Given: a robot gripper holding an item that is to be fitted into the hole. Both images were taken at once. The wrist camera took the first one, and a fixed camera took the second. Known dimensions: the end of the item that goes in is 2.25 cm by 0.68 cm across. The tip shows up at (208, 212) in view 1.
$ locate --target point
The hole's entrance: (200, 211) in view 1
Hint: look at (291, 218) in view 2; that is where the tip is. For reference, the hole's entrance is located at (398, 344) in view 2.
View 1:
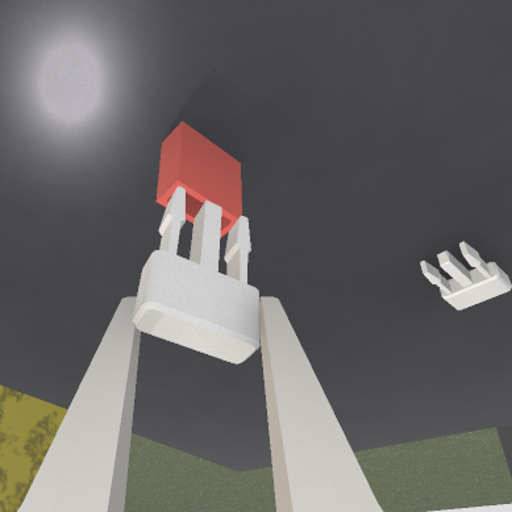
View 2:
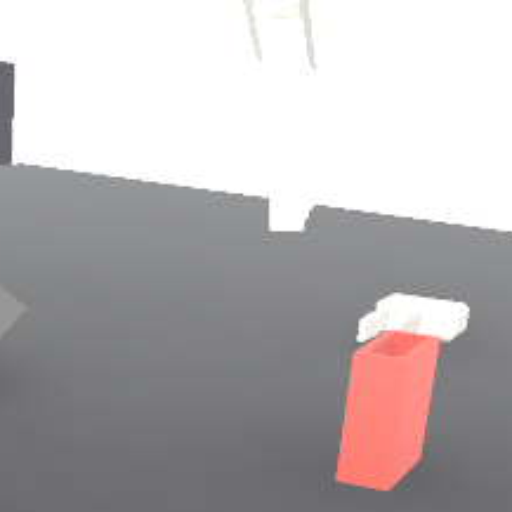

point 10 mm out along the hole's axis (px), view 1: (199, 234)
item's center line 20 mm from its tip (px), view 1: (203, 266)
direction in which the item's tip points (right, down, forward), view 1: [0.07, -0.78, 0.62]
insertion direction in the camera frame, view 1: [0.02, -0.85, 0.52]
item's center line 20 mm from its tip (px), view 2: (293, 119)
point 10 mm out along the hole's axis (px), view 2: (405, 299)
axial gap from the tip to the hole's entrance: 26.5 mm
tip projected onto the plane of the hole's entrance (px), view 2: (277, 342)
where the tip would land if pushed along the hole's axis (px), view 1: (209, 143)
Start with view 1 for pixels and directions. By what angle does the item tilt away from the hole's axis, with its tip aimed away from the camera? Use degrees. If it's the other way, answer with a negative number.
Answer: 7
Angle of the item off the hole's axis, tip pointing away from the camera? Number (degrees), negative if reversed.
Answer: 7
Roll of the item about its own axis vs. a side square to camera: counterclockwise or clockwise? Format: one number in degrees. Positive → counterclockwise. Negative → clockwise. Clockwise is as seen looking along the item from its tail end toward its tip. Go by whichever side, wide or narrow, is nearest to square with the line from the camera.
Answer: -24
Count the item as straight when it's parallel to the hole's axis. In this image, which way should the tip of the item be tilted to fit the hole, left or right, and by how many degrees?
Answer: Left, 3 degrees
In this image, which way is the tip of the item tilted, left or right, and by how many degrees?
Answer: Right, 3 degrees
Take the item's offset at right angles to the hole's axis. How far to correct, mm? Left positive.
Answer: 2.3 mm
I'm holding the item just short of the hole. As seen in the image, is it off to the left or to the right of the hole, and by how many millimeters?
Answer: To the right, 2.3 mm
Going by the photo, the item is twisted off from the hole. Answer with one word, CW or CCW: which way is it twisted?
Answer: CCW
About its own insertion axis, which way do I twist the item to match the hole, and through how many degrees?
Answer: Clockwise, through 13 degrees.
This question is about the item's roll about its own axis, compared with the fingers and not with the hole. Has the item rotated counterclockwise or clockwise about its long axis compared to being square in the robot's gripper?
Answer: clockwise
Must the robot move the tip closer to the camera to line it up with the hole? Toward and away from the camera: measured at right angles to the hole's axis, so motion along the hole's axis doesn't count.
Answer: no
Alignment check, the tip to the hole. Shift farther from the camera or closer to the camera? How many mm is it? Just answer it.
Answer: 27.0 mm farther
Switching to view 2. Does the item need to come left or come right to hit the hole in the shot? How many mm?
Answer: Right, 25.8 mm
